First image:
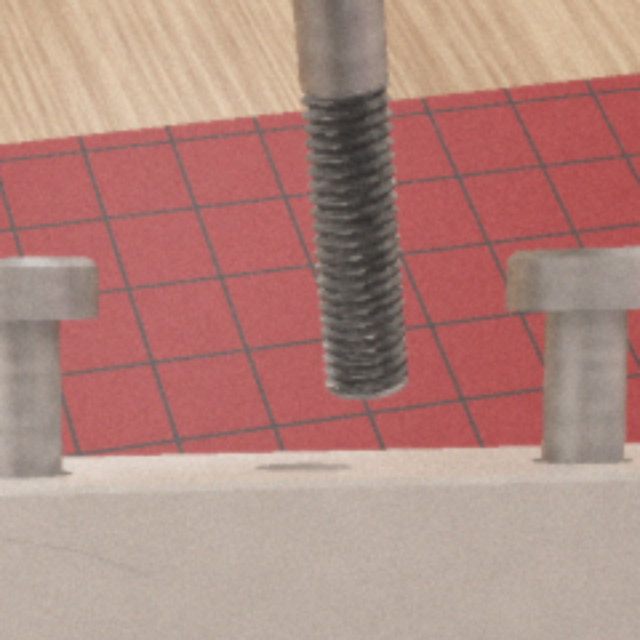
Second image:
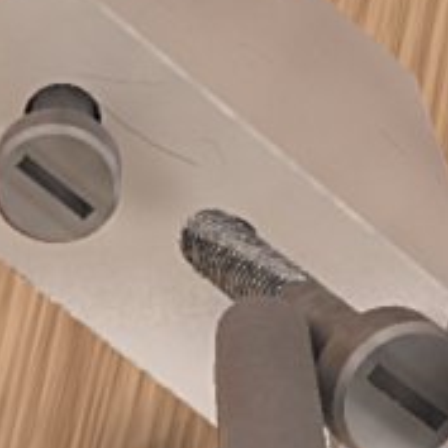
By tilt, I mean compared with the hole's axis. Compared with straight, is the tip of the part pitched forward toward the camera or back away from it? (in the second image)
The tip is pitched back away from the camera.

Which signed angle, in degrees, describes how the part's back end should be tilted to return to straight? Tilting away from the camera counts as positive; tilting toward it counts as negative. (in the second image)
+7°

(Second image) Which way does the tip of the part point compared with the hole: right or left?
Left

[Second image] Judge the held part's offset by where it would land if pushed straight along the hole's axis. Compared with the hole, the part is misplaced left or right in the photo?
Left

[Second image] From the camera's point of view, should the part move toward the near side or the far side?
Toward the far side.

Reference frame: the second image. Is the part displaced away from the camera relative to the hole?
No
